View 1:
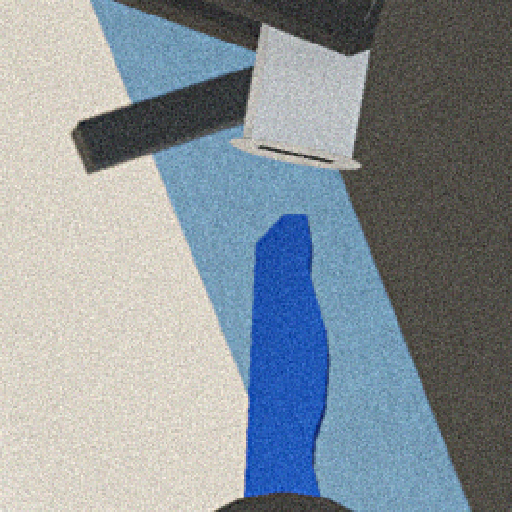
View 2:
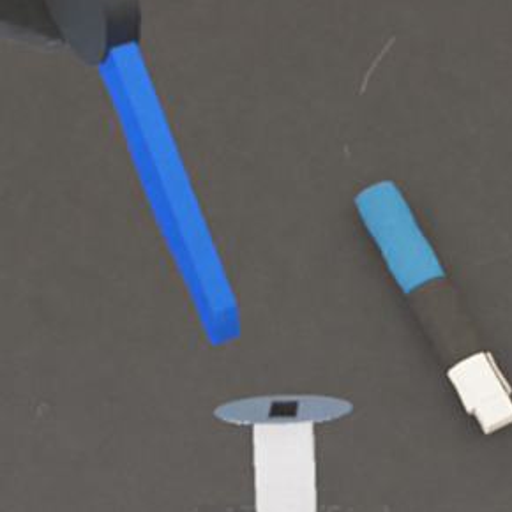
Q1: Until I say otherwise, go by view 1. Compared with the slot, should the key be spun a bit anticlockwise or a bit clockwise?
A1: clockwise
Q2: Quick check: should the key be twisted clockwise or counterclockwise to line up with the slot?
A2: clockwise
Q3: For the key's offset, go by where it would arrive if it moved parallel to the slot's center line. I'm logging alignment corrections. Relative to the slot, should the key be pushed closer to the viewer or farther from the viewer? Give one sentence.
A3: It should be pushed farther from the viewer.
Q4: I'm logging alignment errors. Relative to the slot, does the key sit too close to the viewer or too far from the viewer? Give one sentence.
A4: It sits too close to the viewer.
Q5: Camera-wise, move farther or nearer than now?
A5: Farther
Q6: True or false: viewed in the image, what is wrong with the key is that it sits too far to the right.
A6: True
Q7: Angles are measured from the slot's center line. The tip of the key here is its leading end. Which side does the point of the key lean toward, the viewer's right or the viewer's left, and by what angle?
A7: The viewer's left, 6°
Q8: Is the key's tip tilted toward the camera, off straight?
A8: No.
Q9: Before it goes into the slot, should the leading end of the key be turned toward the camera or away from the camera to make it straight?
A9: toward
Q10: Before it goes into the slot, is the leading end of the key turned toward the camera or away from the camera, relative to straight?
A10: away
